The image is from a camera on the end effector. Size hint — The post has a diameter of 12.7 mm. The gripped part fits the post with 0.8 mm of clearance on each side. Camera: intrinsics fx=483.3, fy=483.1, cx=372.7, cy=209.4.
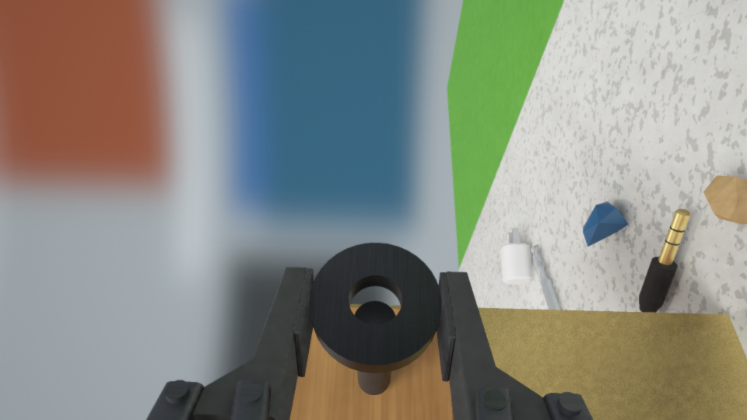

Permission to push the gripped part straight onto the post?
Yes. It's lined up and straight, so push it straight on.
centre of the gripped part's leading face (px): [375, 309]
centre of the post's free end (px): [374, 320]
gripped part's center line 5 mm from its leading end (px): [375, 301]
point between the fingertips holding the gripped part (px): [375, 291]
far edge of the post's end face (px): [375, 300]
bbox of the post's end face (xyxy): [353, 300, 396, 341]
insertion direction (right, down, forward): [0.00, 0.58, 0.82]
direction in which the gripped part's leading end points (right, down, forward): [0.00, 0.58, 0.82]
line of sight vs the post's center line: 22°
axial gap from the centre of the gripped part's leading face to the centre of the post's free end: 8.2 mm
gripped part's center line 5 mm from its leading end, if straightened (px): [375, 301]
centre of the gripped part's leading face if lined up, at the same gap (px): [375, 309]
